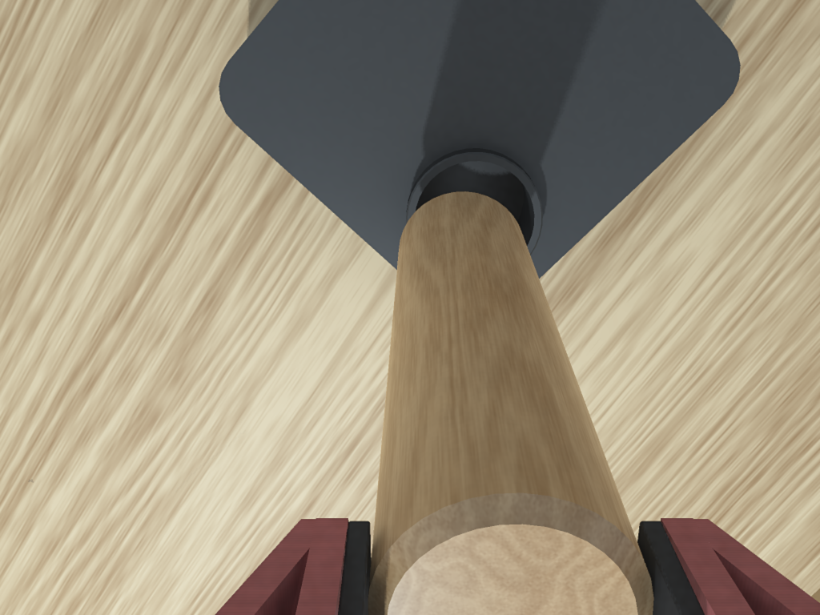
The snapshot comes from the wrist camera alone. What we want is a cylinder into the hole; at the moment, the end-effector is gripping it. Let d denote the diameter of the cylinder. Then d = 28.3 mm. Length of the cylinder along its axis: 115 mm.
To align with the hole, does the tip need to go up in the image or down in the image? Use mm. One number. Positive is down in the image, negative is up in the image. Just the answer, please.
-3.0

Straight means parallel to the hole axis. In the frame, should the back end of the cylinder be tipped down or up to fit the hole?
up

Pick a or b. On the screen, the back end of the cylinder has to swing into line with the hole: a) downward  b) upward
b

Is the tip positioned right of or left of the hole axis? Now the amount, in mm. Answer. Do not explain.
left, 3.6 mm

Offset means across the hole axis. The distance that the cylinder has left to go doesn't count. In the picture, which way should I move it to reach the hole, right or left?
right

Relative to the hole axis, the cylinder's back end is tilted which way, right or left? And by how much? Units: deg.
0°

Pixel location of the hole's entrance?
(474, 220)

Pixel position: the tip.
(461, 250)

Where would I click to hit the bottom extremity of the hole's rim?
(472, 277)

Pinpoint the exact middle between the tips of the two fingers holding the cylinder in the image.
(502, 565)

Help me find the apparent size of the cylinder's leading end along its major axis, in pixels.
107 px

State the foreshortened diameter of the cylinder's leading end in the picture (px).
101 px

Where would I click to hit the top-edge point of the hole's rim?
(476, 161)

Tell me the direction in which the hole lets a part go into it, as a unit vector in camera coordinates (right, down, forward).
[0.02, -0.35, 0.94]

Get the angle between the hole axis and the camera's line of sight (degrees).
15°

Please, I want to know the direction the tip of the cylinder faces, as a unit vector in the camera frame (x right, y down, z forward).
[0.02, -0.38, 0.92]

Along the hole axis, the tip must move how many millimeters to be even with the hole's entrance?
Can't tell exactly from nearly end-on: about 10 to 31 mm. A side view would settle it.

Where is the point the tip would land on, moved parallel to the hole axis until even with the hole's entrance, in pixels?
(459, 232)
